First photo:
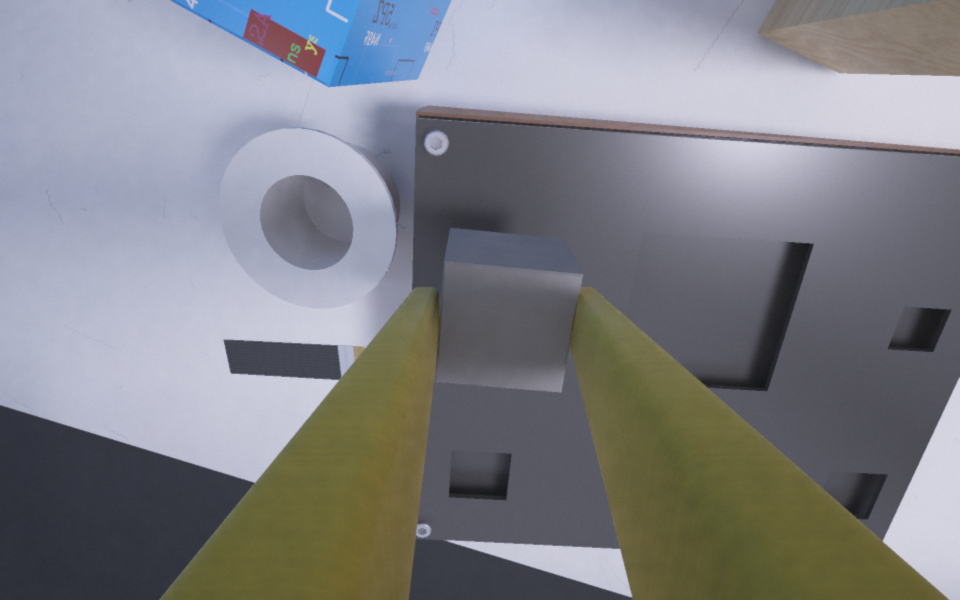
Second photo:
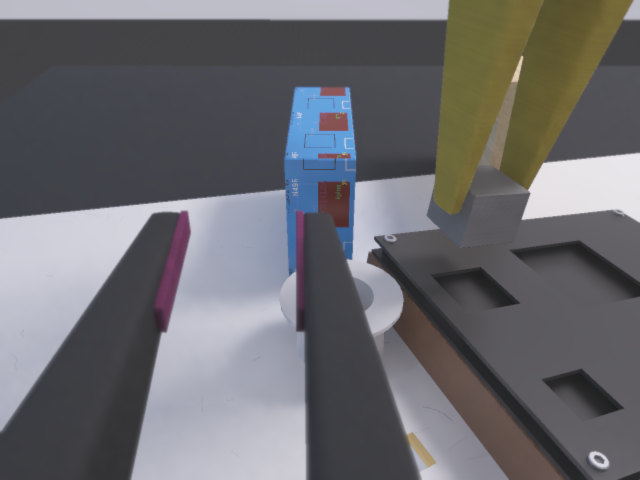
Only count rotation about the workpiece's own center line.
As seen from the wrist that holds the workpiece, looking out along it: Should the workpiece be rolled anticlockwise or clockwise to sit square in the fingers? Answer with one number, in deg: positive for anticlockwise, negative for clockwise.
6
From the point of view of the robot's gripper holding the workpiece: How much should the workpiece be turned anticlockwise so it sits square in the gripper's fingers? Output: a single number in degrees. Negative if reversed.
6
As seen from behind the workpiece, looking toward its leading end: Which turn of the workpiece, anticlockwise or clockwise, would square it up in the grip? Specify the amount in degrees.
6 deg anticlockwise
